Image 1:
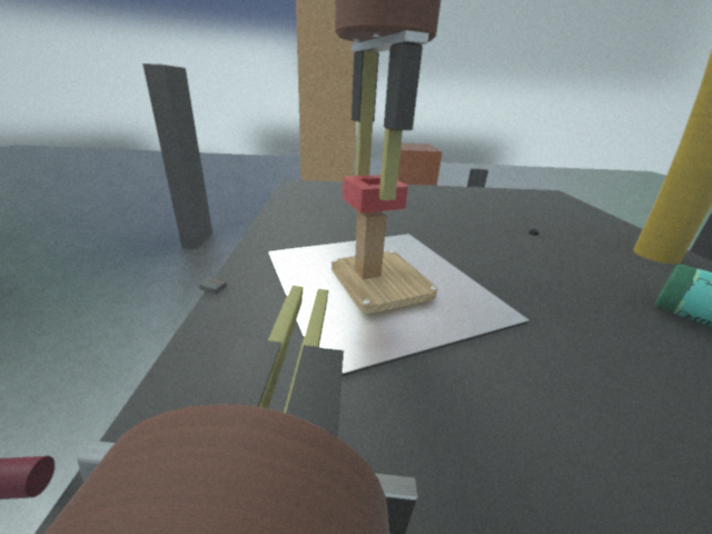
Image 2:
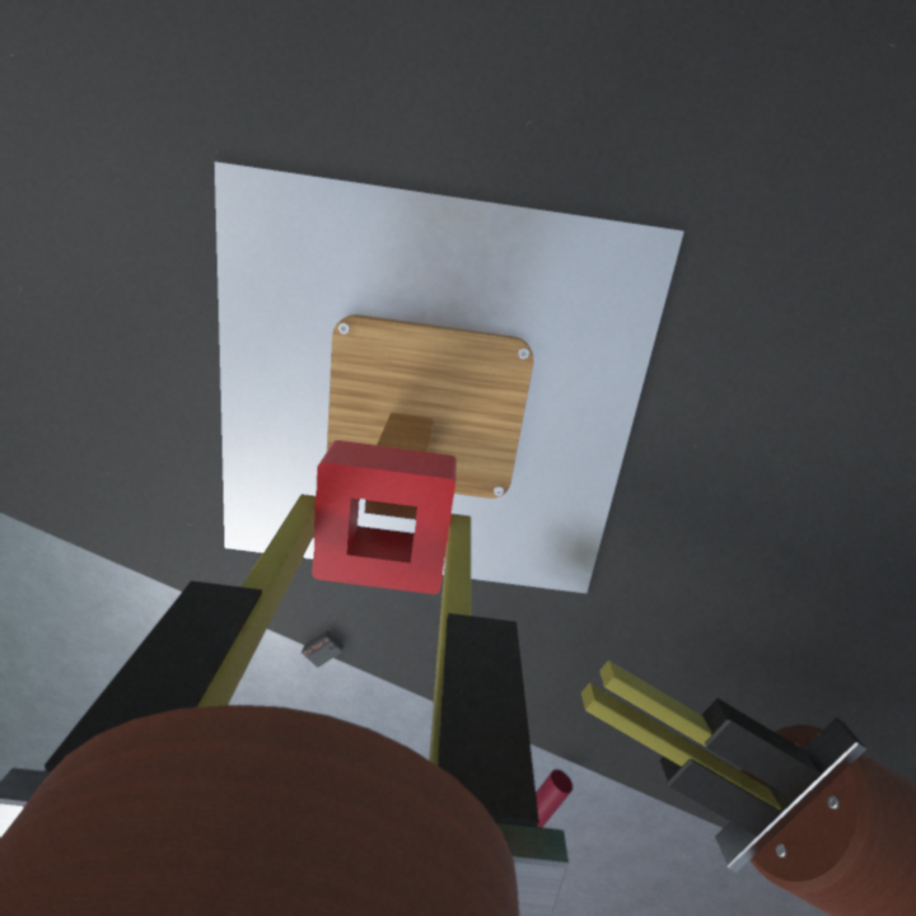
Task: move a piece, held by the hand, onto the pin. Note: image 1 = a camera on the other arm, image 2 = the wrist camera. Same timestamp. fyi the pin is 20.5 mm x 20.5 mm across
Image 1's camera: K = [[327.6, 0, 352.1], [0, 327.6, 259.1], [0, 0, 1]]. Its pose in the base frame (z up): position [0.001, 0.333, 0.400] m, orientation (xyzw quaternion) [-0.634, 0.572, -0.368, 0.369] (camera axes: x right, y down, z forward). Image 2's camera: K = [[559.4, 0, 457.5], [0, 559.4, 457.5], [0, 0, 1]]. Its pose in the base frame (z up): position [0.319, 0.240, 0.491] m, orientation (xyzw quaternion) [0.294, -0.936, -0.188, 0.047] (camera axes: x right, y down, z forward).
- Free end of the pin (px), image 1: (372, 213)
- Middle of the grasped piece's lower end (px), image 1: (373, 203)
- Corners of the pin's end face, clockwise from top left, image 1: (357, 210), (377, 208), (387, 215), (366, 217)
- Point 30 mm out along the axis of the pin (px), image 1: (374, 180)
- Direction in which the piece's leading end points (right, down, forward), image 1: [-0.04, 0.89, 0.46]
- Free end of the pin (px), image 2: (392, 493)
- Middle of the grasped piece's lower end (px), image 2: (389, 503)
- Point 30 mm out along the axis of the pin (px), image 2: (380, 533)
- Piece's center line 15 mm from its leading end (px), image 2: (383, 523)
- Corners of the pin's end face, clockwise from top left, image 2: (367, 464), (422, 472), (416, 520), (363, 513)
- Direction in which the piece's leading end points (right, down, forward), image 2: [0.02, -0.38, 0.92]
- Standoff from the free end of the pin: 9.0 mm
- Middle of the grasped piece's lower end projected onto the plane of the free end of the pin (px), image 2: (392, 492)
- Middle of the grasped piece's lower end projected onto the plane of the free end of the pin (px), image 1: (372, 213)
